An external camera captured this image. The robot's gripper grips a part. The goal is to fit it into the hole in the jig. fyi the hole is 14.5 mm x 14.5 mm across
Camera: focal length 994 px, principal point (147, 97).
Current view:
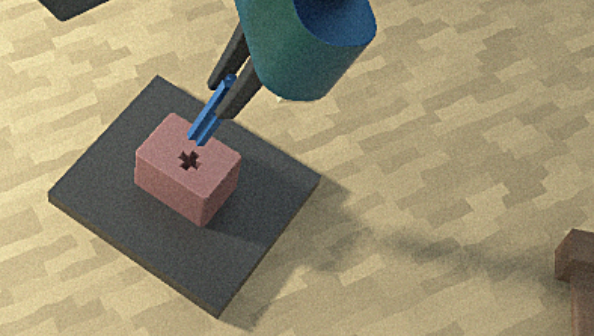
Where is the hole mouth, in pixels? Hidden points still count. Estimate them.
(190, 160)
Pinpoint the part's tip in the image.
(197, 136)
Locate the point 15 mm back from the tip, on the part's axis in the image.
(206, 124)
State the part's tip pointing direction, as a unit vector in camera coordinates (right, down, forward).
[-0.32, 0.54, 0.78]
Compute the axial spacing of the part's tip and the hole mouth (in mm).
21
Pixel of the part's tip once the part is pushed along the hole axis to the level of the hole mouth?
(195, 154)
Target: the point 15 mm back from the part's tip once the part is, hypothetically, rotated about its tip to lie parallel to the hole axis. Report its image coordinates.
(199, 123)
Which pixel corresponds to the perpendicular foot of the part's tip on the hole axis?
(192, 143)
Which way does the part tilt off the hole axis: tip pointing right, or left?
Left
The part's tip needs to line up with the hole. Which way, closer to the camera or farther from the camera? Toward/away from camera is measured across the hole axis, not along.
Closer
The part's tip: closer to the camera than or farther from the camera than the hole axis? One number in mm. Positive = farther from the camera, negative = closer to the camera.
+5
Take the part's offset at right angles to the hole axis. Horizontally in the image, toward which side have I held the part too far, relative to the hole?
The right.
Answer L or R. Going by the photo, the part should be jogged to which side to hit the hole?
L
